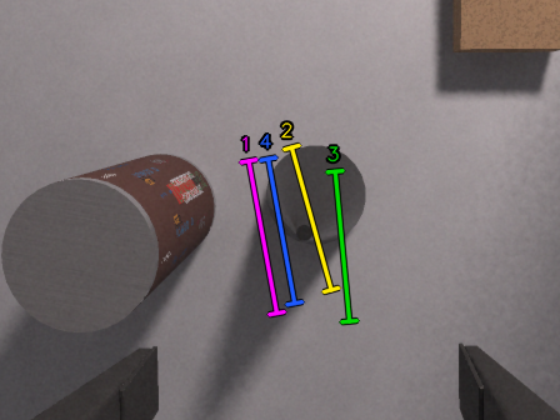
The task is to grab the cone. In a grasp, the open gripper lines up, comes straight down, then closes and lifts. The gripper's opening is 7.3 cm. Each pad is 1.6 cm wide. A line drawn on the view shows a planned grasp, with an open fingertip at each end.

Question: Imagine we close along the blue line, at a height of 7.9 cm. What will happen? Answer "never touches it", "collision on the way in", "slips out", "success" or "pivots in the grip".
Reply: slips out
